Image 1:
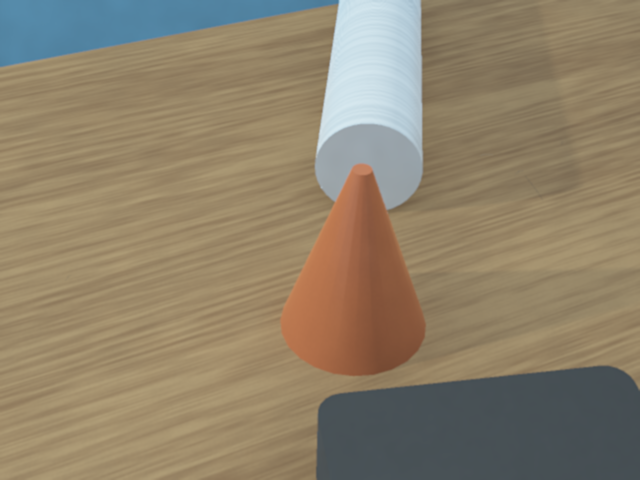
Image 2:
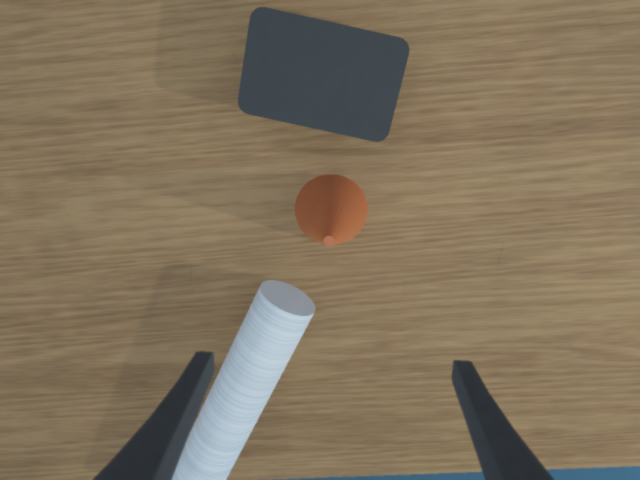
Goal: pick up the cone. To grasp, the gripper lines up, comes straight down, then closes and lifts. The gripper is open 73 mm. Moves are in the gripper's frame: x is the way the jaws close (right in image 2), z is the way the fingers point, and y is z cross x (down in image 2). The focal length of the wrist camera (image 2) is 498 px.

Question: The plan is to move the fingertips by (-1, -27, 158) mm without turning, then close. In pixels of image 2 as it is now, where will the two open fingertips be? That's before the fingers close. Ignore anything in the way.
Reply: (274, 172) and (398, 175)

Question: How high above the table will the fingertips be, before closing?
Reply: 40 mm

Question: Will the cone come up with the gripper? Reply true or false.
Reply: false
